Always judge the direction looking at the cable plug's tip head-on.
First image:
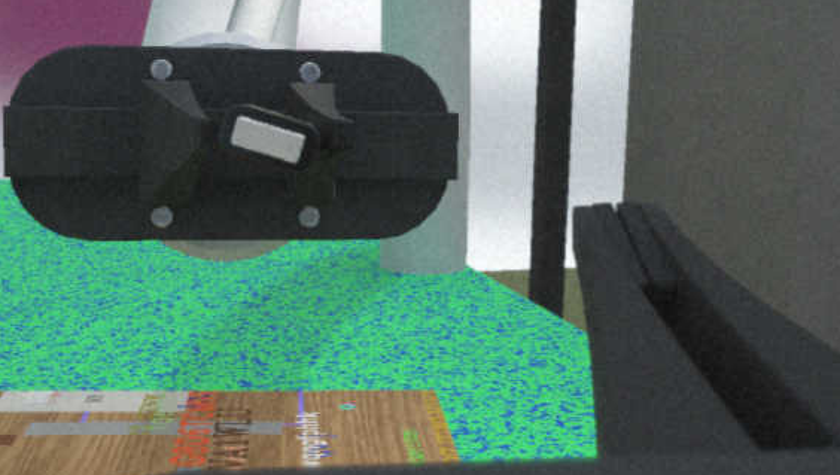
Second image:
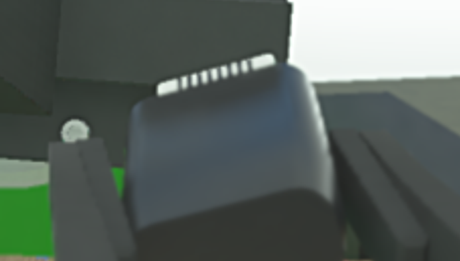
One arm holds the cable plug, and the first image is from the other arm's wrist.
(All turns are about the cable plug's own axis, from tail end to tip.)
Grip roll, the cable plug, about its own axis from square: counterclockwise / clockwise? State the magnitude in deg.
clockwise, 16°
